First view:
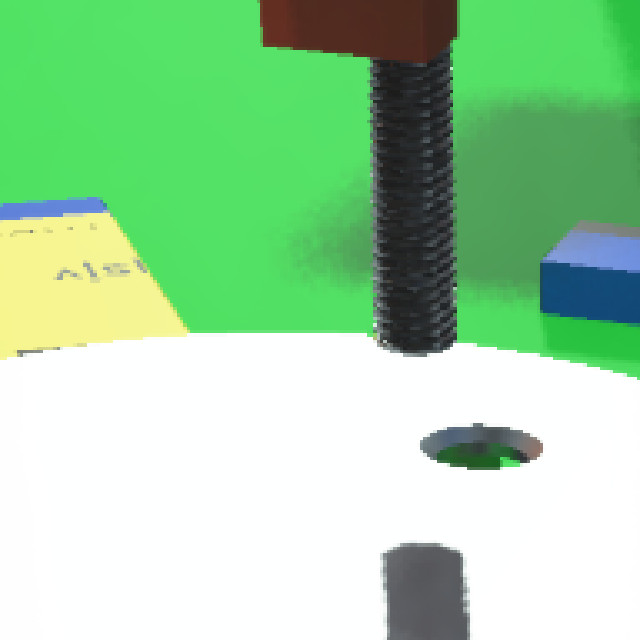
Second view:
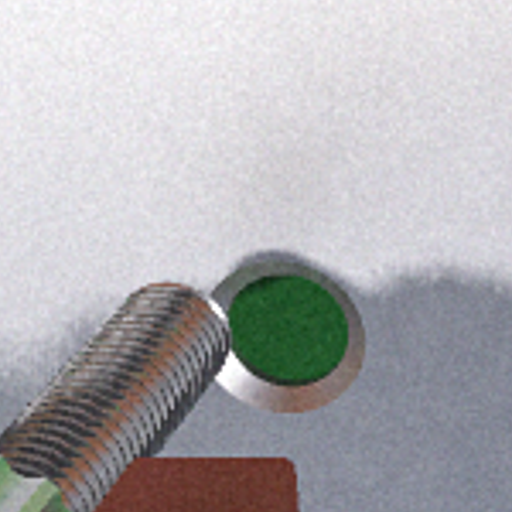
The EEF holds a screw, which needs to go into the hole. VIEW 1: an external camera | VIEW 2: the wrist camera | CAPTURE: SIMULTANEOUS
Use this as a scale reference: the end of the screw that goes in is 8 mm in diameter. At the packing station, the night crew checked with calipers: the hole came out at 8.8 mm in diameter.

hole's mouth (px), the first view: [481, 446]
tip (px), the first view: [415, 342]
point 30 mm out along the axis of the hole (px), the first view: [479, 145]
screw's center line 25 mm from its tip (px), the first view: [410, 90]
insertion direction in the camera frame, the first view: [0.05, 0.97, 0.24]
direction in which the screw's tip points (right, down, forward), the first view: [0.06, 0.97, 0.25]
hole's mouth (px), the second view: [282, 337]
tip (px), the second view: [174, 333]
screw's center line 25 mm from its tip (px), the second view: [32, 504]
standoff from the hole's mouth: 11.1 mm
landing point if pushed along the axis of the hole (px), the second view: [221, 271]
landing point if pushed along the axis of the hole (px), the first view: [416, 452]

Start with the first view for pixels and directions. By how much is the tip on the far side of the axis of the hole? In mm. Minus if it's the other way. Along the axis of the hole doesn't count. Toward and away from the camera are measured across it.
-1.8

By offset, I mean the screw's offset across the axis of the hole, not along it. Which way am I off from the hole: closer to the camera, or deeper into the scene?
Closer to the camera.

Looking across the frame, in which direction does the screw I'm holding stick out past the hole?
To the left.

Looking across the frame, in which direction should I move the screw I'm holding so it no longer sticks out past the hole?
To the right.
